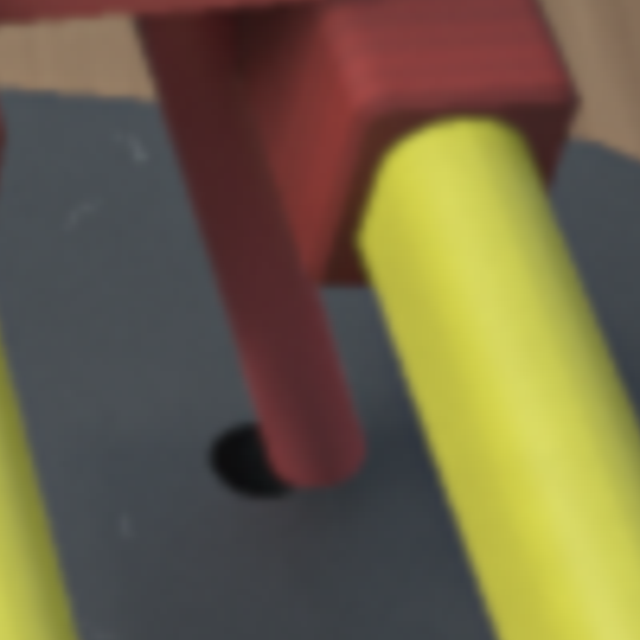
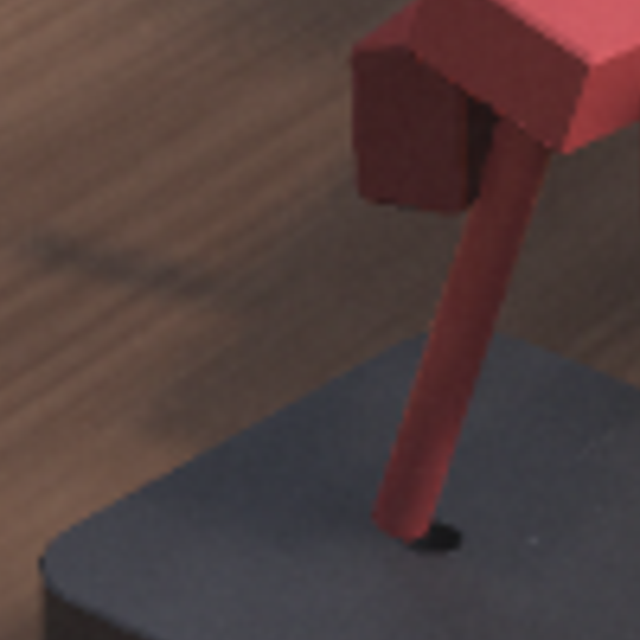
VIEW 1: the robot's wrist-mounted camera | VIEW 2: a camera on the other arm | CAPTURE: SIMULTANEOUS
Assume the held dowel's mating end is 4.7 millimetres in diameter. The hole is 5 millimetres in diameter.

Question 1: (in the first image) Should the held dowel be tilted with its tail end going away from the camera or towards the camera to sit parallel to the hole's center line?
Away
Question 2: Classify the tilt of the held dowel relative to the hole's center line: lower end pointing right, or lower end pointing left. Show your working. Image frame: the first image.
Lower end at (317, 449)
30 mm back along its center line: (204, 80)
If it were straight, that would be at (380, 48)
The difference has a component of 168.8 px left
At about 22.54 px/mm, that's 168.8 / 22.54 = 7.5 mm
Its tail end leans asin(7.5 / 30) = 14° that way, so its lower end points right
So: Right
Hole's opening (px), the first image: (257, 461)
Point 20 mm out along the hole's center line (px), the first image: (293, 206)
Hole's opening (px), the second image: (432, 538)
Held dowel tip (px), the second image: (400, 520)
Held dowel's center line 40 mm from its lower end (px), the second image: (533, 114)
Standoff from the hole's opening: 0.8 mm
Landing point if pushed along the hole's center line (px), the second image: (400, 528)
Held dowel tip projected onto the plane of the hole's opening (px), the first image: (315, 459)
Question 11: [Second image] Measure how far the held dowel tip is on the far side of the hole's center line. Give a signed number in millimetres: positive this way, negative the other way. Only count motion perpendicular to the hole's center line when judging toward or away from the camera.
1.4
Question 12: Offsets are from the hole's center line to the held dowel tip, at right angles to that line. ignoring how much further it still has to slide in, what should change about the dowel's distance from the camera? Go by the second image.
make it closer
